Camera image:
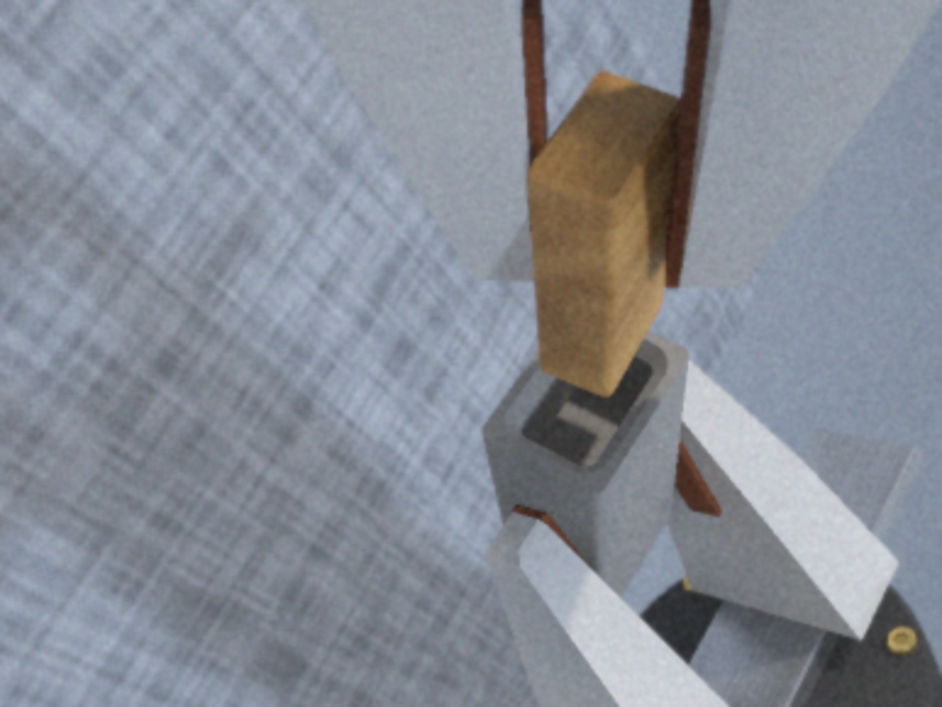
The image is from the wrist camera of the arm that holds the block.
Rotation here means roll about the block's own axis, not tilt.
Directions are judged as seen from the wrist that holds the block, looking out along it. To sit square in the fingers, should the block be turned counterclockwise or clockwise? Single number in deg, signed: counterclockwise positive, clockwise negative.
24
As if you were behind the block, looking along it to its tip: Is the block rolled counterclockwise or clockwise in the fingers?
clockwise
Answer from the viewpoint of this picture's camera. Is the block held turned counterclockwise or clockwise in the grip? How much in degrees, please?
clockwise, 24°
